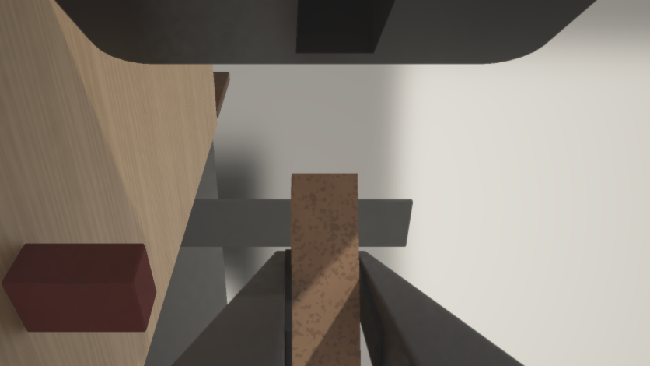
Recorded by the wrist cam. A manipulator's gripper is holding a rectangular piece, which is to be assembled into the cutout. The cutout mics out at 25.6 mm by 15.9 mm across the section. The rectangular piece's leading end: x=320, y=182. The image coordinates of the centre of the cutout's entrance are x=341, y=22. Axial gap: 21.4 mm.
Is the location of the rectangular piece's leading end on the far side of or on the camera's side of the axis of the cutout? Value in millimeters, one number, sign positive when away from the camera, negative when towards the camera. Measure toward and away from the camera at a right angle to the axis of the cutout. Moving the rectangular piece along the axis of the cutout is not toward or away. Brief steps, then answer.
Tip at x=320, y=182, cutout at x=341, y=22
Gap along the axis ≈ 21.4 mm
Pushed straight in, it lands at x=320, y=102
Its miss has a component of 75.7 px away from the camera
Scale that way ≈ 1.77 px/mm
Offset = 75.7 / 1.77 = 42.8 mm
Answer: 42.8
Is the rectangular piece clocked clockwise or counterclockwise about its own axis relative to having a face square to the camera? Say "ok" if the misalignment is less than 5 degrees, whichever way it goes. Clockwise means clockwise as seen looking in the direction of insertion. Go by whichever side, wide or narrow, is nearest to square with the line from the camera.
ok
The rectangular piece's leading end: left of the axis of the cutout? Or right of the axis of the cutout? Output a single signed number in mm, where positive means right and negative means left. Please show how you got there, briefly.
Tip at x=320, y=182, cutout at x=341, y=22
Gap along the axis ≈ 21.4 mm
Pushed straight in, it lands at x=320, y=102
Its miss has a component of 21.3 px left
Scale that way ≈ 4.54 px/mm
Offset = 21.3 / 4.54 = 4.7 mm
Answer: -4.7
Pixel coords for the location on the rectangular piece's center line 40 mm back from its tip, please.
x=322, y=340
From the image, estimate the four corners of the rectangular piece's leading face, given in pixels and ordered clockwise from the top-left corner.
x=291, y=173, x=357, y=173, x=345, y=189, x=290, y=189
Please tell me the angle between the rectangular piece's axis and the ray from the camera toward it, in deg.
80 degrees
